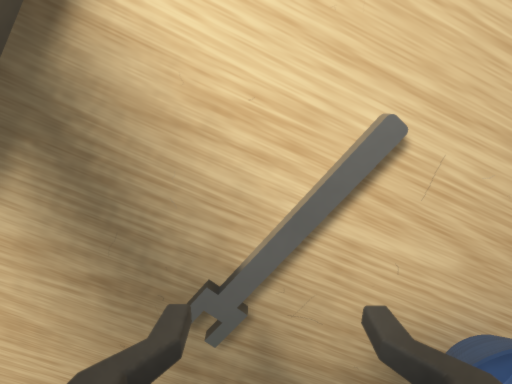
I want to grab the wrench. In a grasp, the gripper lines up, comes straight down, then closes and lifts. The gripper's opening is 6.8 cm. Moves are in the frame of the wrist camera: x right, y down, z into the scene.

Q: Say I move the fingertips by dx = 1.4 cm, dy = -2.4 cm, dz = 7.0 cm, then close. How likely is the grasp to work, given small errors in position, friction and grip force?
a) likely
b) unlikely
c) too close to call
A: c

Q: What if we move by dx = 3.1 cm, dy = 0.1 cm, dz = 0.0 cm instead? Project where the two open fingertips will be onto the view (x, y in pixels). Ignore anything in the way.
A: [269, 316] and [439, 317]

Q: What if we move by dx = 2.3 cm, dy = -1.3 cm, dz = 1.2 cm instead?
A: [250, 273] and [404, 274]
